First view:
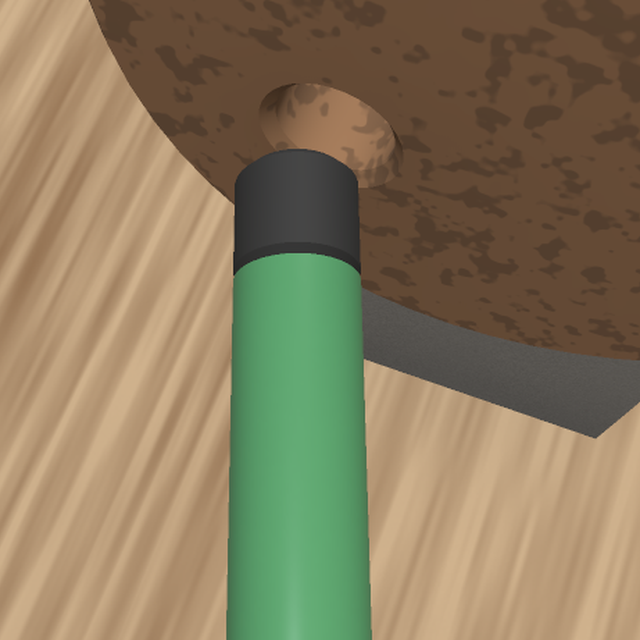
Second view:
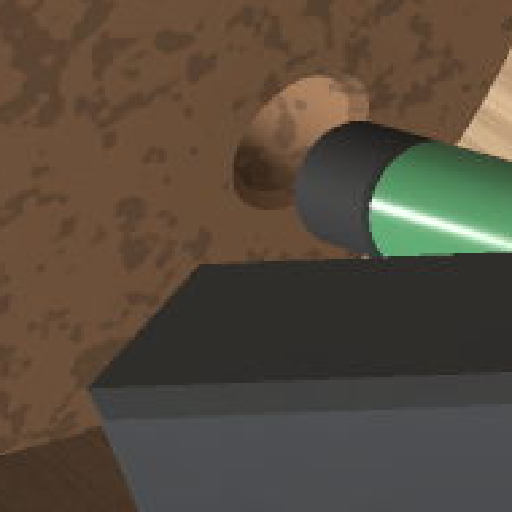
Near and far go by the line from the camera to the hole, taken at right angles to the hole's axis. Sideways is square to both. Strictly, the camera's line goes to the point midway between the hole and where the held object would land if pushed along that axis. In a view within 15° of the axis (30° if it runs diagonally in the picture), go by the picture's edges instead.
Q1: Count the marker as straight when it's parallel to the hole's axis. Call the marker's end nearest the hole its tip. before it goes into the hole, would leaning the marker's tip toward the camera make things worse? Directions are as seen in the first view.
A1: no
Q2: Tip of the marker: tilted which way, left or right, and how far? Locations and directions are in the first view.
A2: 20.6° to the left
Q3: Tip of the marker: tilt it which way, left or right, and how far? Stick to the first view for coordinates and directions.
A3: 20.6° to the right
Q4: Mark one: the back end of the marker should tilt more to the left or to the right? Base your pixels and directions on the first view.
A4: left
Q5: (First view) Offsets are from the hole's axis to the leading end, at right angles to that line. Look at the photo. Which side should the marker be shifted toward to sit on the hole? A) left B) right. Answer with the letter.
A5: B
